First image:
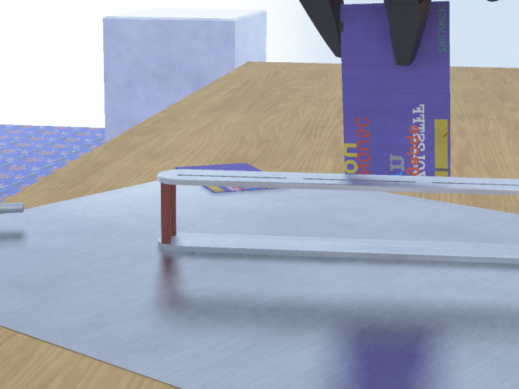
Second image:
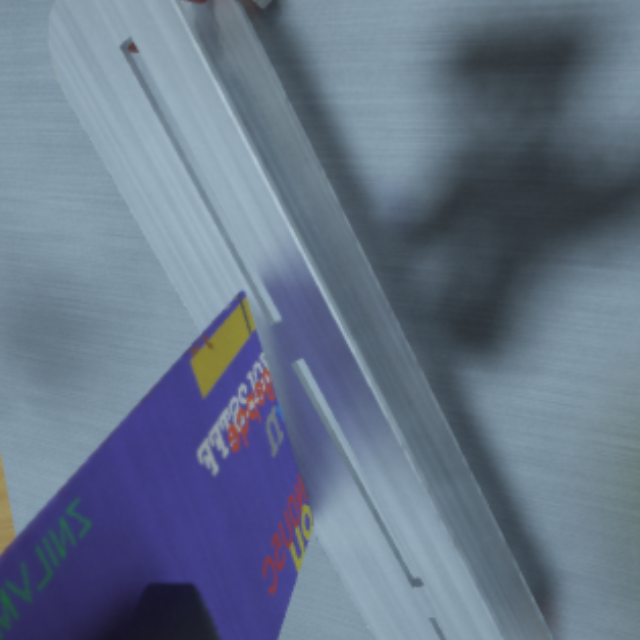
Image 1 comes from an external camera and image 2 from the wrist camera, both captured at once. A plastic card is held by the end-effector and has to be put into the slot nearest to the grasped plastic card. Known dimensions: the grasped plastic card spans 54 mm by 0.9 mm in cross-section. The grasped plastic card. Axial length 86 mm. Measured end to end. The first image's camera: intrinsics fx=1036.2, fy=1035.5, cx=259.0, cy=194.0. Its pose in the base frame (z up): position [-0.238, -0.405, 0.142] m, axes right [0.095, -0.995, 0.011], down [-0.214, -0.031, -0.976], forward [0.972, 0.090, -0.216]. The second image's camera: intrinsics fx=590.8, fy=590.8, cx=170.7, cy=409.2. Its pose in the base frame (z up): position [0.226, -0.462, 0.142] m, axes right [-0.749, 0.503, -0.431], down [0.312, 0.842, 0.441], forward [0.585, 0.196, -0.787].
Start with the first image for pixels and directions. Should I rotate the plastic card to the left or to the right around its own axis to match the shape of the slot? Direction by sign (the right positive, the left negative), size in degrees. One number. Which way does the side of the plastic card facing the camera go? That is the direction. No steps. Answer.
14
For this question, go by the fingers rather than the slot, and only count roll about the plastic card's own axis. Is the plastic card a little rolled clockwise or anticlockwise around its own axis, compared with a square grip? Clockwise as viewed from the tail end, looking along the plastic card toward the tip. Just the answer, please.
Anticlockwise
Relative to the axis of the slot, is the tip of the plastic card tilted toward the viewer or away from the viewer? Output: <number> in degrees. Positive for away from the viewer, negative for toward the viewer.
1
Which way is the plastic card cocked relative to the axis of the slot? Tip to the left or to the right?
Right
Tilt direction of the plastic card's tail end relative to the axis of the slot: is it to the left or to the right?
Left
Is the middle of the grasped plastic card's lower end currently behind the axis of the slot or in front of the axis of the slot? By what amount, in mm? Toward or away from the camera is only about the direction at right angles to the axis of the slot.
Behind, 8 mm
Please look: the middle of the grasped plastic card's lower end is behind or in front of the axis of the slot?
Behind
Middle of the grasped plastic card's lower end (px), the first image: [396, 175]
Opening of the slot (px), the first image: [359, 180]
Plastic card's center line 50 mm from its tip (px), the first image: [395, 76]
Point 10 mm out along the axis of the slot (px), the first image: [359, 160]
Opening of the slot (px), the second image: [360, 479]
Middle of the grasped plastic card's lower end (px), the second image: [280, 416]
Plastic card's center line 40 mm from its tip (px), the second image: [215, 548]
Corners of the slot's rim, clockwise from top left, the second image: [290, 363], [302, 358], [424, 586], [412, 587]
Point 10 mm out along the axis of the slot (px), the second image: [350, 507]
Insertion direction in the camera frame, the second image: [0.43, -0.44, 0.79]
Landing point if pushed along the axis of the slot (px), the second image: [282, 412]
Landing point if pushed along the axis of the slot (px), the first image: [396, 178]
